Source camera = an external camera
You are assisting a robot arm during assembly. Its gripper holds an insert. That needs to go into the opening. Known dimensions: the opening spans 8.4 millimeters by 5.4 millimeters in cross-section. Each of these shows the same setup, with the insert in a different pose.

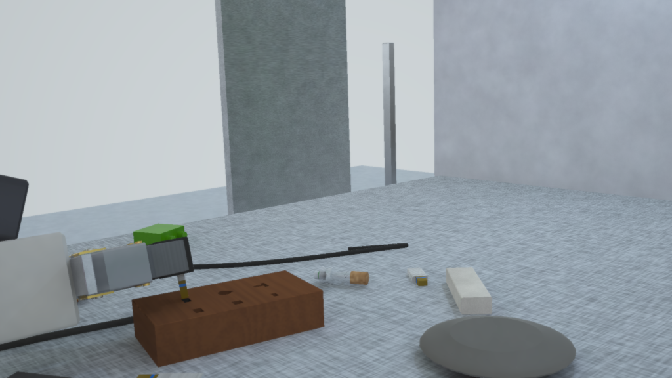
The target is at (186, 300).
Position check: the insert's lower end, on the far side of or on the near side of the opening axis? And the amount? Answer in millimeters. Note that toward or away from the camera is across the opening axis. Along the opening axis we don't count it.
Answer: far side, 1.4 mm
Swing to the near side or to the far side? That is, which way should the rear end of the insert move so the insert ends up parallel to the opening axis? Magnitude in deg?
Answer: near side, 15 degrees
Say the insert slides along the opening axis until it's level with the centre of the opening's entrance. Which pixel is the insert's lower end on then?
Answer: (185, 299)
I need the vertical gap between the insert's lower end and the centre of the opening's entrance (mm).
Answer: 1.4 mm

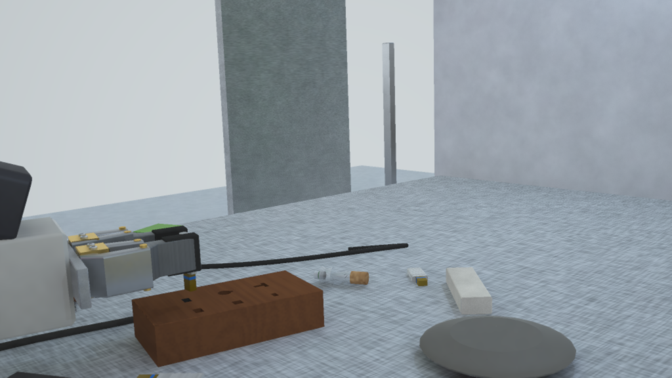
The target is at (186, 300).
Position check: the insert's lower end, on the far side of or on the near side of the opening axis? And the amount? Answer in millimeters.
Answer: near side, 10.1 mm
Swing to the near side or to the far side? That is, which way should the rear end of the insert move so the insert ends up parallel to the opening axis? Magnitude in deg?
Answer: 0 degrees
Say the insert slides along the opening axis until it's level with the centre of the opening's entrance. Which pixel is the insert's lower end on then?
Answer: (191, 304)
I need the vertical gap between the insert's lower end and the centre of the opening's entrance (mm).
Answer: 10.4 mm

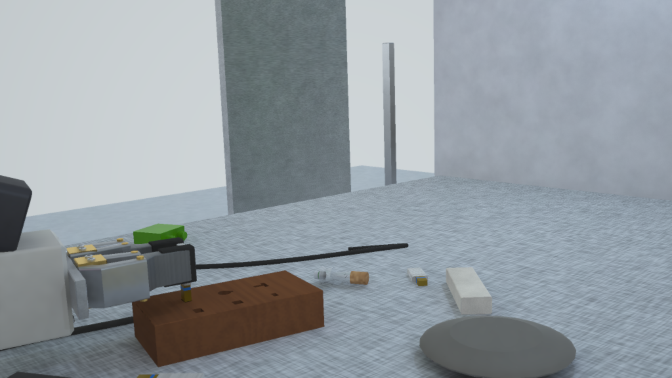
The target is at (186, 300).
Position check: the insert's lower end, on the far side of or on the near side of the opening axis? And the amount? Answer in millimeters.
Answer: 0.0 mm
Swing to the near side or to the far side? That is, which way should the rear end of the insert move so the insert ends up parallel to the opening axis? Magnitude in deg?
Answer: 0 degrees
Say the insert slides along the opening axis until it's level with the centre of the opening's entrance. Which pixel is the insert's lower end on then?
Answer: (186, 300)
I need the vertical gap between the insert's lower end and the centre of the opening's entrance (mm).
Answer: 0.2 mm

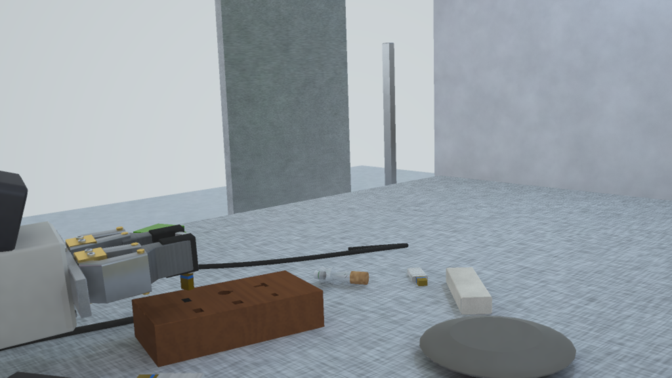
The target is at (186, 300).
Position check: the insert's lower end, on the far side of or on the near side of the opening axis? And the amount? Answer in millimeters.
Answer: near side, 4.1 mm
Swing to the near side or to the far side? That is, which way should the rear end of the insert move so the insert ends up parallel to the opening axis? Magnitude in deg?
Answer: 0 degrees
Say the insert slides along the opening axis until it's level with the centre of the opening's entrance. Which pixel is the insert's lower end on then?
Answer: (188, 301)
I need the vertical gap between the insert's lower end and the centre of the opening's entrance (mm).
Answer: 9.4 mm
